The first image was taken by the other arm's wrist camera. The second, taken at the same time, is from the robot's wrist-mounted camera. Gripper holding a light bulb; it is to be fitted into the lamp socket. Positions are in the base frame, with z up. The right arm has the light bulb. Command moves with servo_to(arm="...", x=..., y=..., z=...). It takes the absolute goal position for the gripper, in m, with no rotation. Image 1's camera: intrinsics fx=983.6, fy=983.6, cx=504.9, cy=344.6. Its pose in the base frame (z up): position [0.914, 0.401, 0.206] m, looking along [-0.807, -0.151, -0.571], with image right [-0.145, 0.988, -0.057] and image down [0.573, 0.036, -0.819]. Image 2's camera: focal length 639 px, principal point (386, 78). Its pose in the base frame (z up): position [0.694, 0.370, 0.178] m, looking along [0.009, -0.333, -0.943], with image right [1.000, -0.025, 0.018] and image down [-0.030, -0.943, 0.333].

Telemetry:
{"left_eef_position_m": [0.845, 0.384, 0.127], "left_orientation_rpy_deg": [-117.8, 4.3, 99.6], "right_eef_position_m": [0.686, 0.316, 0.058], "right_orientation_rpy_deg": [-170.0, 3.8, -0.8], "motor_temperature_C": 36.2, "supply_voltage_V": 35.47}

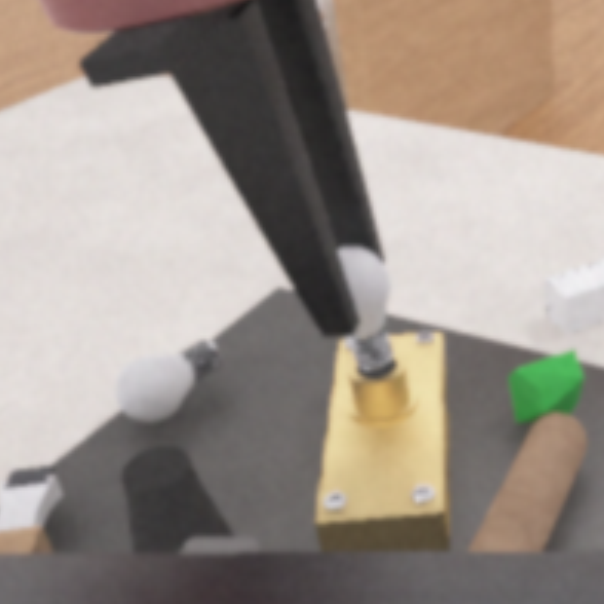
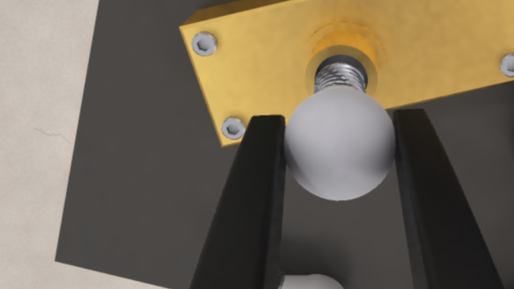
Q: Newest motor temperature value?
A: 36.2 C

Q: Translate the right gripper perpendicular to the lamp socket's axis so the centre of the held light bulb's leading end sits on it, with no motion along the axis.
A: servo_to(arm="right", x=0.686, y=0.316, z=0.058)
